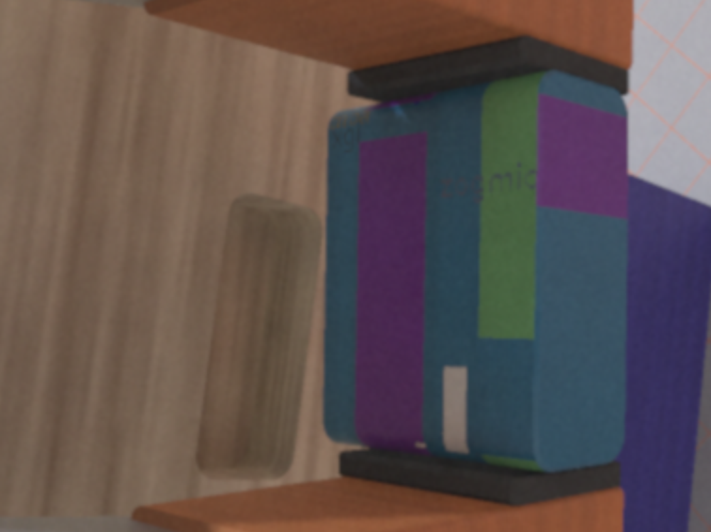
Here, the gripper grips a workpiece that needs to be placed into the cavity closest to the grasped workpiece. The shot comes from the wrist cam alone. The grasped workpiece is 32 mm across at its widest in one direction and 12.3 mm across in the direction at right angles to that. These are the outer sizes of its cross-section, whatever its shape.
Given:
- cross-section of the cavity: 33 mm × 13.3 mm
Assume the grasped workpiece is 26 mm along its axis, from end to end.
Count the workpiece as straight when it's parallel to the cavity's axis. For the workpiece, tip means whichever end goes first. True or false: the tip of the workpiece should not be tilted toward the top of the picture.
False
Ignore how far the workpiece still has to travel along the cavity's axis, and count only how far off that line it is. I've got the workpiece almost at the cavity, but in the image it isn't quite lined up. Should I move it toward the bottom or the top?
bottom
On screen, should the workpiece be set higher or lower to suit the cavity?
lower
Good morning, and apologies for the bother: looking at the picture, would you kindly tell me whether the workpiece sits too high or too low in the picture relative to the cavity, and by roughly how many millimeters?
Too high, by 7.0 mm
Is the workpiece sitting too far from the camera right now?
No
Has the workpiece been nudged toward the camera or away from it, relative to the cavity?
Toward it
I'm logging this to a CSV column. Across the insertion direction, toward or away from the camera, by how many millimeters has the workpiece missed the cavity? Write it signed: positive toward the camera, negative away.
4.1
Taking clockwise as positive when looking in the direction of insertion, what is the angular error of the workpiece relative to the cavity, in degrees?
-6°
